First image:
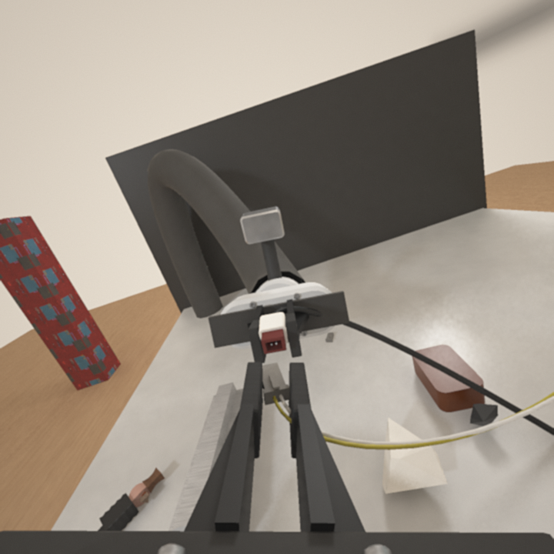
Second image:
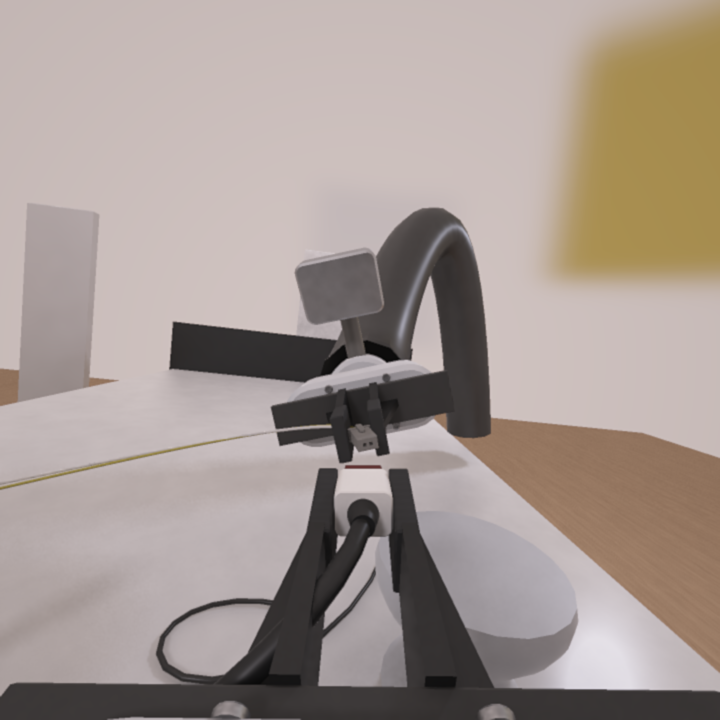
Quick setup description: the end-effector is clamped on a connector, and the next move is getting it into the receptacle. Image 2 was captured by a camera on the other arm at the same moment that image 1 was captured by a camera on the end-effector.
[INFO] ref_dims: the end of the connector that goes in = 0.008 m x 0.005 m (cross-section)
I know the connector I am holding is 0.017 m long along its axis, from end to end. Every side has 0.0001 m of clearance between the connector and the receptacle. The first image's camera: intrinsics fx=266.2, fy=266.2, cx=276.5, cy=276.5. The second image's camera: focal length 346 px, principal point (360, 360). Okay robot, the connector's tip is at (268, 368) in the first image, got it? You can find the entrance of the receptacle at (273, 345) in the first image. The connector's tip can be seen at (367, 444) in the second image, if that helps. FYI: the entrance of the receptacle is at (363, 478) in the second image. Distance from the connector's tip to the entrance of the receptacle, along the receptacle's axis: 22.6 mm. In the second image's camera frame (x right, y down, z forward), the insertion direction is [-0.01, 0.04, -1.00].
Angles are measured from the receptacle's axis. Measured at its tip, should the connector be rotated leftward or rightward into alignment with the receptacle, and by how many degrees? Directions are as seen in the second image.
Leftward, 12°
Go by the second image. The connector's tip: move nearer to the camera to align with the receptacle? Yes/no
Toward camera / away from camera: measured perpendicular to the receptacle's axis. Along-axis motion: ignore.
no
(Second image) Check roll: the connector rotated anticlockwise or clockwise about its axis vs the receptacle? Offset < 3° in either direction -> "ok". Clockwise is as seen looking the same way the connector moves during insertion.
clockwise
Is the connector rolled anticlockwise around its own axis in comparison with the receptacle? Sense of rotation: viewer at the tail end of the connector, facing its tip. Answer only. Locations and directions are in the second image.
no
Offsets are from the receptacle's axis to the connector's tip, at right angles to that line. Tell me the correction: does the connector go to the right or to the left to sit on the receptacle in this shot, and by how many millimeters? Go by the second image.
To the left, 1.9 millimeters
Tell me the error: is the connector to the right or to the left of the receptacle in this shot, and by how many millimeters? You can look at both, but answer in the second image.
To the right, 1.9 millimeters
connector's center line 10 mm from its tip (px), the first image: (273, 384)
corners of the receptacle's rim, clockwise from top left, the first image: (264, 342), (280, 339), (282, 348), (267, 351)
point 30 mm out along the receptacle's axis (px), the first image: (274, 388)
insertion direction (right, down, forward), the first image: [-0.02, -0.34, 0.94]
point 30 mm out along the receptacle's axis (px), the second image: (363, 449)
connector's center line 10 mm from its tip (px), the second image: (362, 437)
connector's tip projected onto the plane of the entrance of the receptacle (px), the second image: (368, 464)
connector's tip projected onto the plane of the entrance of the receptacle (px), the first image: (268, 339)
